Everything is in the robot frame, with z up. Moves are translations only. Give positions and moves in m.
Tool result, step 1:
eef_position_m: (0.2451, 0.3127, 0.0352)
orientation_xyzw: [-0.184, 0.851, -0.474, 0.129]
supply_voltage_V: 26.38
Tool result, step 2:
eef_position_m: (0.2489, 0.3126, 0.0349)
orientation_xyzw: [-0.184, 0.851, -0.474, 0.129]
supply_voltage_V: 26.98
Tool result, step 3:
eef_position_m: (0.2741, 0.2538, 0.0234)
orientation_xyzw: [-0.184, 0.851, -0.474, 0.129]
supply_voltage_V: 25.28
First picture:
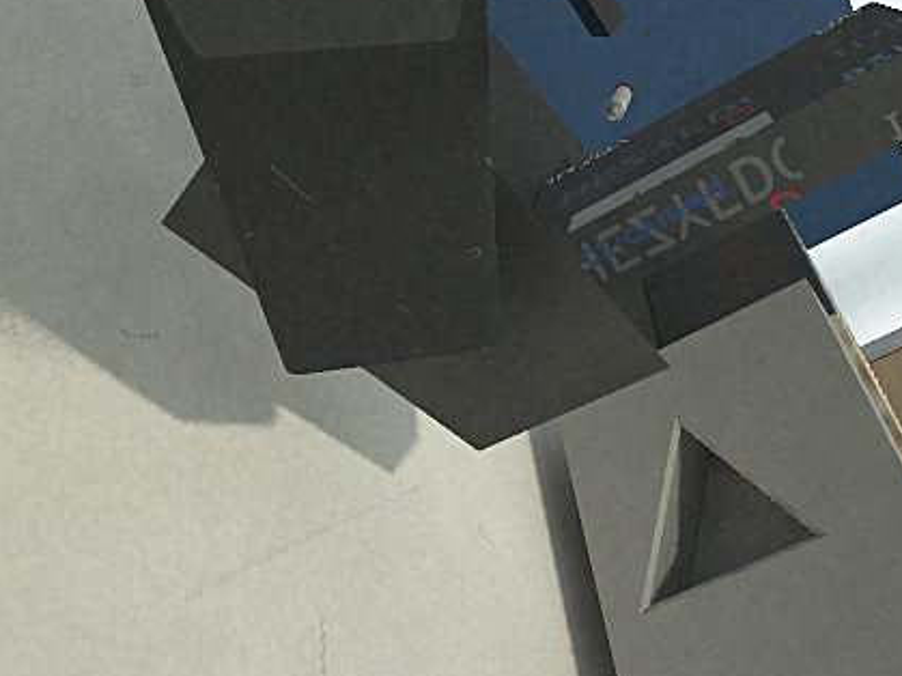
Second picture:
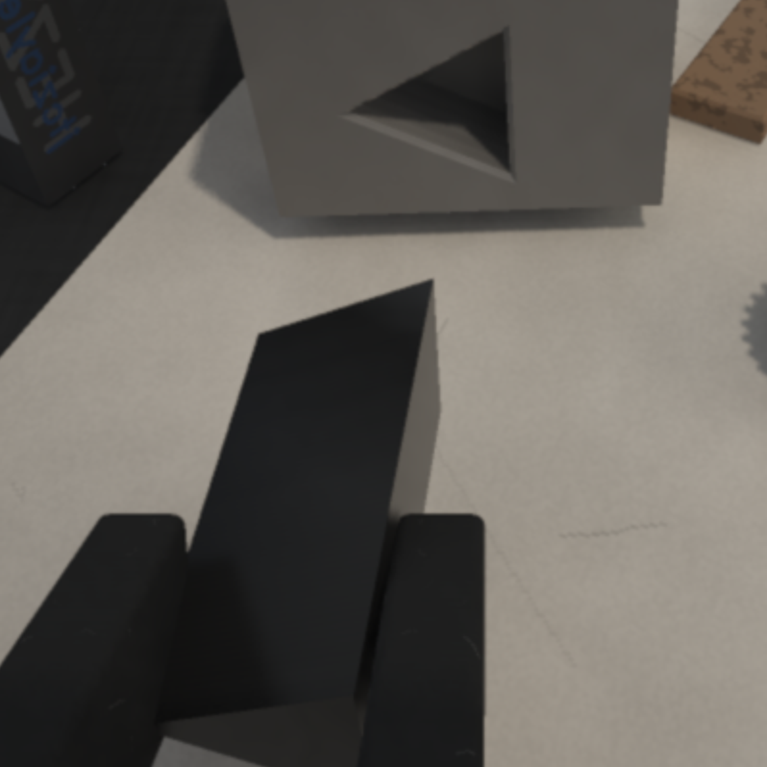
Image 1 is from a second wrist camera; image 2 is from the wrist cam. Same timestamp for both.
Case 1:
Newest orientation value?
[-0.184, 0.851, -0.474, 0.129]
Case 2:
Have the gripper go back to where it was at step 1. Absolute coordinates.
(0.2451, 0.3127, 0.0352)
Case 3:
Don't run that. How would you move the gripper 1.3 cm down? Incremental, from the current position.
(0.0000, 0.0000, -0.0130)
